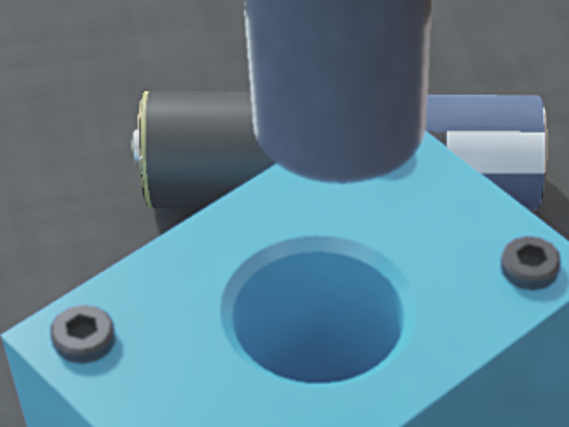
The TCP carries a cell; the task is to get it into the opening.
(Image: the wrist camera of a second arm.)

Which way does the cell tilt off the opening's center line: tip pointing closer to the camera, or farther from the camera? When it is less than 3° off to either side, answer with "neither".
neither
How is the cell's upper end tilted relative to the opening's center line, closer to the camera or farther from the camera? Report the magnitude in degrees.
0°
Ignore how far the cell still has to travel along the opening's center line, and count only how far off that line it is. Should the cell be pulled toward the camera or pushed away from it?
pushed
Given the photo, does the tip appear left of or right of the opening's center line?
Right
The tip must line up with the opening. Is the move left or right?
Left
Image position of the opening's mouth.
[318, 308]
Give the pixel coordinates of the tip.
[340, 125]
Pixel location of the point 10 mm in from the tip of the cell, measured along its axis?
[338, 28]
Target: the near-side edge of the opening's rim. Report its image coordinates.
[318, 376]
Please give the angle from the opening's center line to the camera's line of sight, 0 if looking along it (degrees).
40
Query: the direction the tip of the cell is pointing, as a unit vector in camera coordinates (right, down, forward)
[-0.04, 0.54, 0.84]
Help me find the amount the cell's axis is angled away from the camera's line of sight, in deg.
47
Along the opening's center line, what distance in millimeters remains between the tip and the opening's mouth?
24.5 mm
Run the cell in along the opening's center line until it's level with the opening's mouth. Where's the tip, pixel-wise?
[339, 315]
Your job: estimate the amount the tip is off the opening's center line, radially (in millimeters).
2.2
